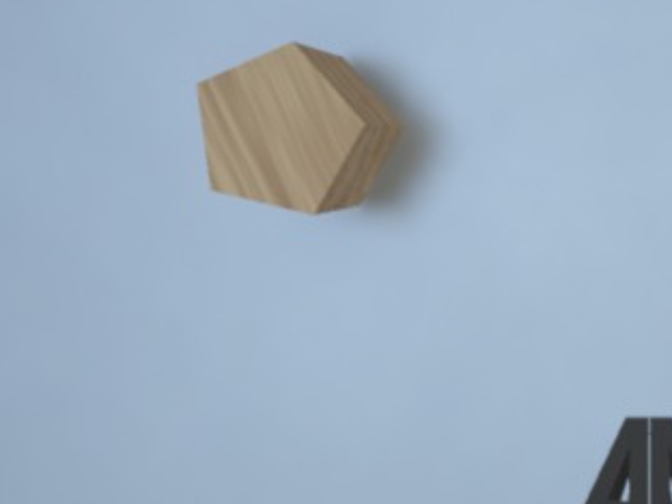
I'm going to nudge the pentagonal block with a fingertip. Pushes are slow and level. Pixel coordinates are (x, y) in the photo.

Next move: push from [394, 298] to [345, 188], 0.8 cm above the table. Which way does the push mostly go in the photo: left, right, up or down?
up

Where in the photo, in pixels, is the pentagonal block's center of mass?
[303, 132]

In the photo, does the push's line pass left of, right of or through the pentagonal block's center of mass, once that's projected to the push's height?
Through it

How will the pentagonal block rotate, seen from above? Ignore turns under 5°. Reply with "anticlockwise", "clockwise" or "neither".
neither
